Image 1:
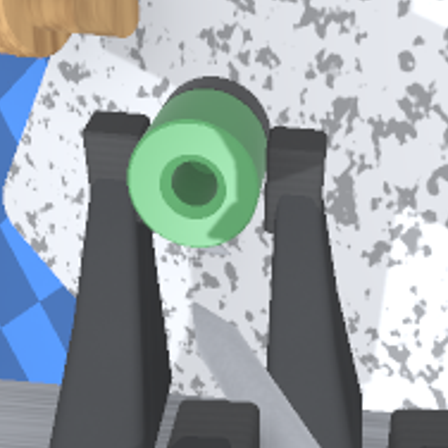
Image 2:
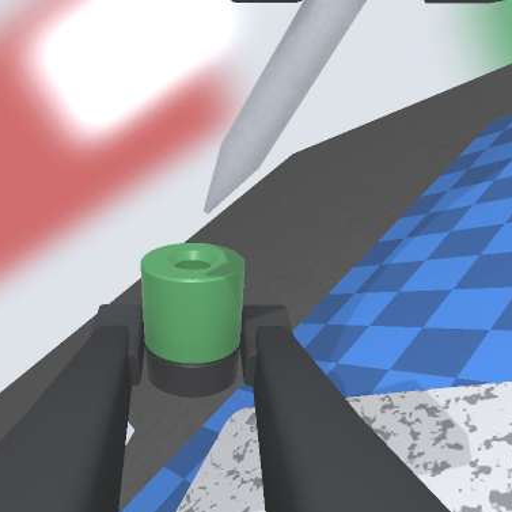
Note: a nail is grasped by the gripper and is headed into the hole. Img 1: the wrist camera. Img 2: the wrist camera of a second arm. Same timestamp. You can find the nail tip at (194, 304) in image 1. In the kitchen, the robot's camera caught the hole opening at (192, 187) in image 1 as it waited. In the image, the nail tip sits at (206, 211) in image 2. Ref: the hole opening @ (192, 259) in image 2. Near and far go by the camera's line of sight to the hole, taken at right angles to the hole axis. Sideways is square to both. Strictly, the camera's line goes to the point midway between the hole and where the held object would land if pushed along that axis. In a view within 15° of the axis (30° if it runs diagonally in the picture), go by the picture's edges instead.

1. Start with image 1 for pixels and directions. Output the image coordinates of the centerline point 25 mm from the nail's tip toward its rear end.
(271, 422)

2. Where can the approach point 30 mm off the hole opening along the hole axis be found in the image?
(150, 287)

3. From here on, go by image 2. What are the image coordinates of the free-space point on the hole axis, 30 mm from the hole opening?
(193, 63)

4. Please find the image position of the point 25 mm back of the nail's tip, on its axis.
(317, 29)

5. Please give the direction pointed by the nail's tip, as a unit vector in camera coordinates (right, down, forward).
[-0.49, 0.71, 0.51]

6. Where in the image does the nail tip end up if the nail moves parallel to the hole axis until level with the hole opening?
(204, 287)

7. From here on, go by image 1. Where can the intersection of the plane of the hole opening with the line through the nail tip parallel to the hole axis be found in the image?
(206, 266)

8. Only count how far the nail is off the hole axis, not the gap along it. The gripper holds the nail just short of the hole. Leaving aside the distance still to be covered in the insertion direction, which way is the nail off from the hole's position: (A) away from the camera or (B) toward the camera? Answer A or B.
A

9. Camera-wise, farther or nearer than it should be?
Farther

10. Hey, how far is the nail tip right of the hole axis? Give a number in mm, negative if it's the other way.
6

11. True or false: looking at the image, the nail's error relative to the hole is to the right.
True

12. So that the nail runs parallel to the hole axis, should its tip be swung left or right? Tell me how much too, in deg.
Right, 30°
